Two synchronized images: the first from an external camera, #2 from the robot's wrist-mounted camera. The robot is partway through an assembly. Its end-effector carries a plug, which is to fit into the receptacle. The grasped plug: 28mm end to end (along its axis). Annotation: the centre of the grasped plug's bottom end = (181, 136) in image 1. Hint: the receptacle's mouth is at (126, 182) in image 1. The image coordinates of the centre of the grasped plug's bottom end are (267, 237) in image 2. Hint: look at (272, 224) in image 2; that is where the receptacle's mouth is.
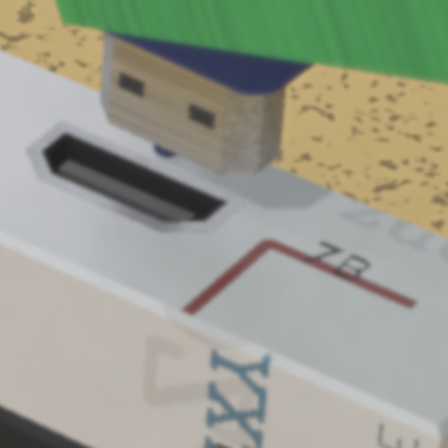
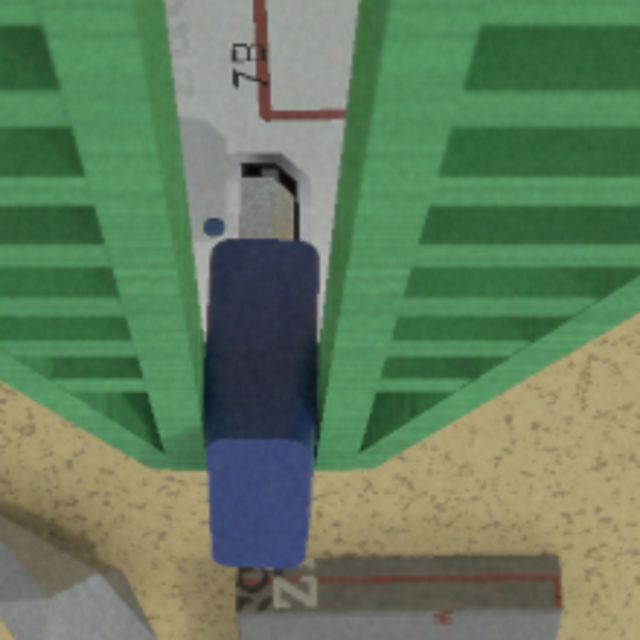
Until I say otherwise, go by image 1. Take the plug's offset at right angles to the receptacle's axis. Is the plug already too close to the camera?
Yes
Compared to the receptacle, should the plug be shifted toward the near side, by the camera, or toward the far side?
Toward the far side, 2 mm.
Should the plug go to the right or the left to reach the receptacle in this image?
The left
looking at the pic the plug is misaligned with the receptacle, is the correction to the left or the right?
to the left
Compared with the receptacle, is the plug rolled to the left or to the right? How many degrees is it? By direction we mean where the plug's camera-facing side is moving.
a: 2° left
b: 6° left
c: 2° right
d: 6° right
a
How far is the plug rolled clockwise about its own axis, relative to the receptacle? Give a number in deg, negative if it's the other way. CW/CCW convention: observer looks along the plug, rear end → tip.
2
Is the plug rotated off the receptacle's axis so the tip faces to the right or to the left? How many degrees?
0°
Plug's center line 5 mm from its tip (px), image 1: (185, 78)
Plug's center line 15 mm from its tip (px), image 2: (262, 373)
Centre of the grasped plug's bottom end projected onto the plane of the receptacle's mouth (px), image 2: (268, 188)
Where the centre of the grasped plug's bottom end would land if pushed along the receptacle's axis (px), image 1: (177, 203)
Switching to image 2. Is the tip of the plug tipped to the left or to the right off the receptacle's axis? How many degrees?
1° right
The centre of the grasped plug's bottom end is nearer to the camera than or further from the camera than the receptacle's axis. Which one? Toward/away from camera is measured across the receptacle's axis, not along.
Nearer
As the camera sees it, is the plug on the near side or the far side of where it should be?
the near side
